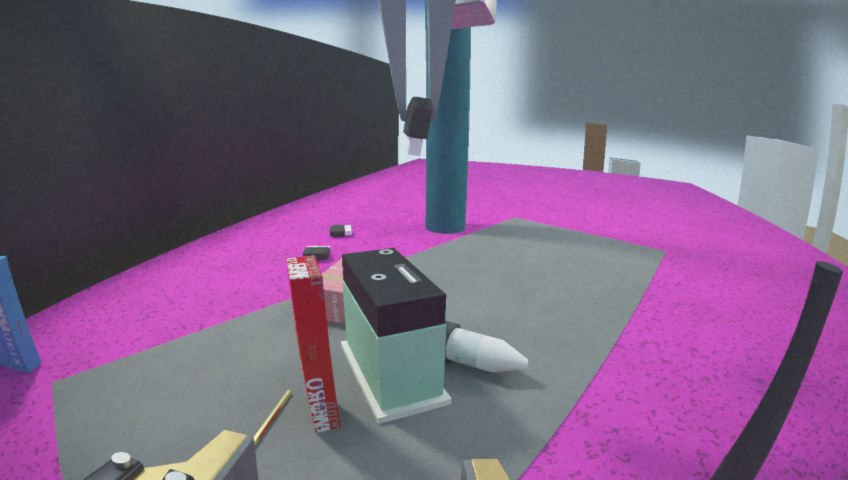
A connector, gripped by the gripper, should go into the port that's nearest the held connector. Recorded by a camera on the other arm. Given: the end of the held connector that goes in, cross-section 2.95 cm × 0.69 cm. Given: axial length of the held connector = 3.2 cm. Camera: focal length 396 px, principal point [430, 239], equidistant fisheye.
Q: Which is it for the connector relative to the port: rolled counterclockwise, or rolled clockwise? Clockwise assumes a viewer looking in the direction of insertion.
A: clockwise

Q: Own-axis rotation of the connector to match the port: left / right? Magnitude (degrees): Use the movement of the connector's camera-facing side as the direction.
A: 17° right

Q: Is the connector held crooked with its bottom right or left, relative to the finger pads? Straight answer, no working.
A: left

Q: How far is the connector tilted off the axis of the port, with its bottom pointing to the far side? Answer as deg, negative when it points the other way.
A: 1

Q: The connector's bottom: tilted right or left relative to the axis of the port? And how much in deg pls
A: 9° left

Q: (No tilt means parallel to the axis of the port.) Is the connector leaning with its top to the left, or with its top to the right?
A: Top to the right

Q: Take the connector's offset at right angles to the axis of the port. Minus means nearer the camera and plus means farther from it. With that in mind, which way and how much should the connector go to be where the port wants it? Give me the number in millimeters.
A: -3.5 mm

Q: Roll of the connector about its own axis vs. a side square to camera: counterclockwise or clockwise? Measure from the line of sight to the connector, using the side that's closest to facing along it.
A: counterclockwise
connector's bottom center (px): [411, 152]
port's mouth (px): [407, 272]
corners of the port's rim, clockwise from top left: [393, 265], [404, 263], [422, 280], [411, 282]
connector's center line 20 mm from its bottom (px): [417, 118]
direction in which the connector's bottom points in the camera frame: [-0.18, 0.94, 0.31]
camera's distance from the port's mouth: 24.3 cm
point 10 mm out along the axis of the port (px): [407, 257]
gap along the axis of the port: 72.7 mm
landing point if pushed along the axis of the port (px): [410, 270]
